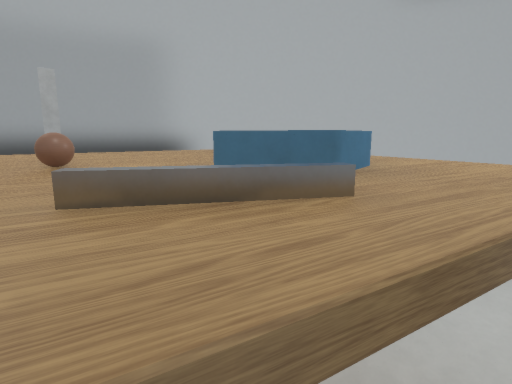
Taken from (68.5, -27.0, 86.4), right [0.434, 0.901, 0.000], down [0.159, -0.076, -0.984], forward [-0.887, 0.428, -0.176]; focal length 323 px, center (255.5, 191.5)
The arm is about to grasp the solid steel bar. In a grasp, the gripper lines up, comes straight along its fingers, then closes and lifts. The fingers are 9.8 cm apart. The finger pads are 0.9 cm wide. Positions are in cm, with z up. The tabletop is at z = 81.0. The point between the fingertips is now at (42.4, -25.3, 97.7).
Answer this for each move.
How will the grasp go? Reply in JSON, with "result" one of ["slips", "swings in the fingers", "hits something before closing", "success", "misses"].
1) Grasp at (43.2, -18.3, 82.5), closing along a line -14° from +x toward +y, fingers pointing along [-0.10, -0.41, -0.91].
{"result": "success"}
